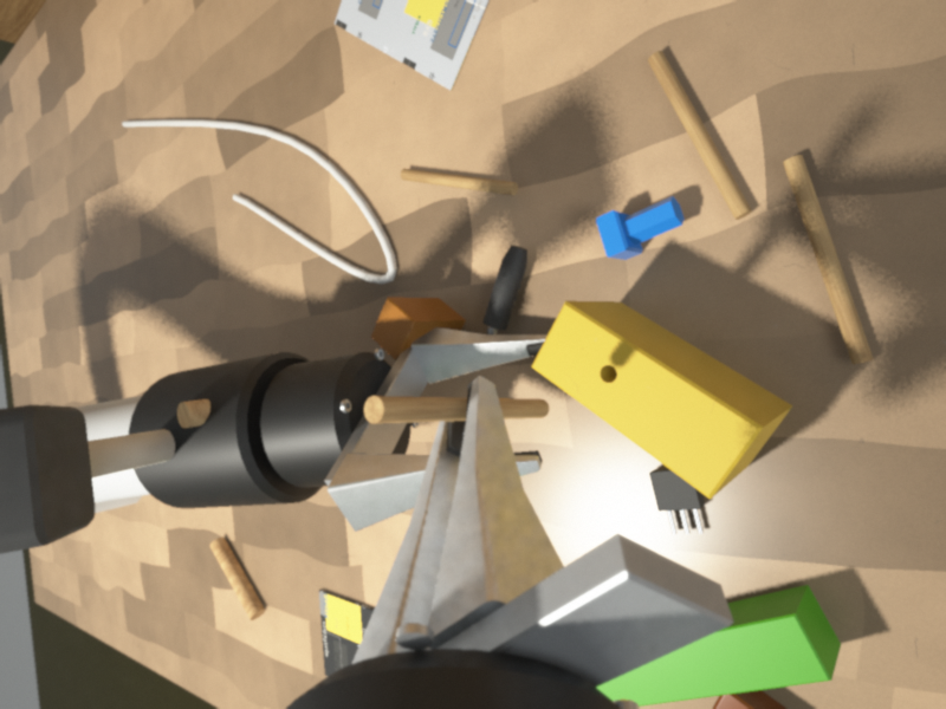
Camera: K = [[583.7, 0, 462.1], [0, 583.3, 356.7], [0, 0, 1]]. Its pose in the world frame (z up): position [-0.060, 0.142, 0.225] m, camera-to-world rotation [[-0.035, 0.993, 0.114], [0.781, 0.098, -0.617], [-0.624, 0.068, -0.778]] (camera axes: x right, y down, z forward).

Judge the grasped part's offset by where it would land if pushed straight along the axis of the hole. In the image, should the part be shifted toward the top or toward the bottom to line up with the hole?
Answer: Toward the top
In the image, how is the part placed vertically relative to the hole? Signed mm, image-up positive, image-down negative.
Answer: -5.7 mm
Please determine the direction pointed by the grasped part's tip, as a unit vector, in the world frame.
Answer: [0.13, -0.01, -0.99]
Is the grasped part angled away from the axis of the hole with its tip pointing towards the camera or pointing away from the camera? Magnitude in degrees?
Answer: 3° away
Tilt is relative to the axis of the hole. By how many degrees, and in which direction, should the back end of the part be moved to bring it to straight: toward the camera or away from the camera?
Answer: 3°, away from the camera
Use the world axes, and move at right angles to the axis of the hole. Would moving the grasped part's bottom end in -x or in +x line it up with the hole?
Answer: -x
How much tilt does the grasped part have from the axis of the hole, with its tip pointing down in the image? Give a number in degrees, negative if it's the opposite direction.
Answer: 7
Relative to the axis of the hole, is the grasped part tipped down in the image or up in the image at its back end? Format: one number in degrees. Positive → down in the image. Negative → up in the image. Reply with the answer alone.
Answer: -7
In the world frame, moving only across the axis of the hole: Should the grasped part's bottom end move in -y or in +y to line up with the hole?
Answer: +y
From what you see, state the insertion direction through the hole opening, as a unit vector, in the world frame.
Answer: [0.00, 0.00, -1.00]
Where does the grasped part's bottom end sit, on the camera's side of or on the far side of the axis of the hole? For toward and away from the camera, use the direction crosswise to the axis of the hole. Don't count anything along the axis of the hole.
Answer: Far side
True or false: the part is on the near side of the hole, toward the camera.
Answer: False
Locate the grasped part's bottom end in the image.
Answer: (540,408)
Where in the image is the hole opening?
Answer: (608,374)
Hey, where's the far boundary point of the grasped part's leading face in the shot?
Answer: (532,410)
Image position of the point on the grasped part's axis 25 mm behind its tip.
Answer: (494,408)
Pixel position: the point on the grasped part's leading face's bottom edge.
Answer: (542,417)
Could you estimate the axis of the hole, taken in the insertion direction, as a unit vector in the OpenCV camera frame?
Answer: [0.62, -0.07, 0.78]
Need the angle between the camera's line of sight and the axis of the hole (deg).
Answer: 25
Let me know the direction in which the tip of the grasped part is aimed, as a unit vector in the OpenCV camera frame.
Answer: [0.61, 0.07, 0.79]
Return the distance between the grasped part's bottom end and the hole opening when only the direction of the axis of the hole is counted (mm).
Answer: 27.2
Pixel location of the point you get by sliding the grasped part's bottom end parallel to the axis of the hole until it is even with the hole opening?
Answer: (582,397)
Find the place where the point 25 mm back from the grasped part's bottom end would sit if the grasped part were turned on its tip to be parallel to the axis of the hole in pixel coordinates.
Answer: (492,421)
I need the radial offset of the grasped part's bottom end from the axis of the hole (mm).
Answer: 12.6
